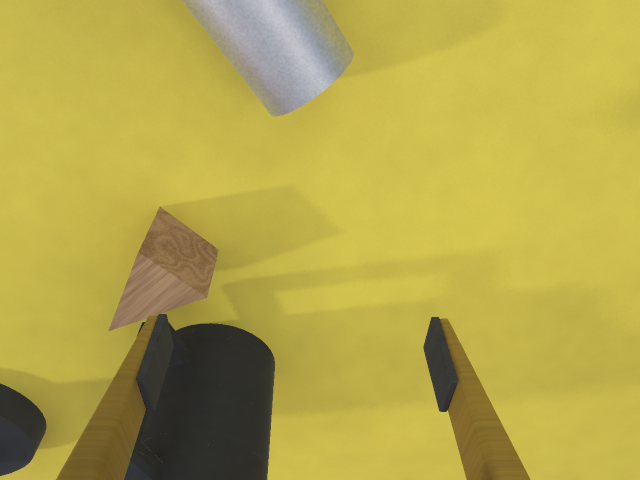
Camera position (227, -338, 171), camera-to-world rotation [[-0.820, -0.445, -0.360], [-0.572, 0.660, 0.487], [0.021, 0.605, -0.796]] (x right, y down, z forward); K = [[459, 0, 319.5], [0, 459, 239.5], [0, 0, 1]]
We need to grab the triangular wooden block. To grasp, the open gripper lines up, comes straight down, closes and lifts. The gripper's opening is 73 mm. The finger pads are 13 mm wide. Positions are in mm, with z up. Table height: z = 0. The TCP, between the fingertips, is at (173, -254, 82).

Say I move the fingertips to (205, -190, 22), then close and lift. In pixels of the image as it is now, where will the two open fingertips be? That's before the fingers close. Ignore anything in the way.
(71, 278) and (242, 280)

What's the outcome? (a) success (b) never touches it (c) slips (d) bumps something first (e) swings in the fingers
a

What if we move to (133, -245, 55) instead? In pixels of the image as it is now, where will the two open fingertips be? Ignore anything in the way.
(279, 327) and (474, 329)

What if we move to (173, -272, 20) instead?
(230, 174) and (426, 179)

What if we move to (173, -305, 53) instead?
(271, 146) and (528, 153)
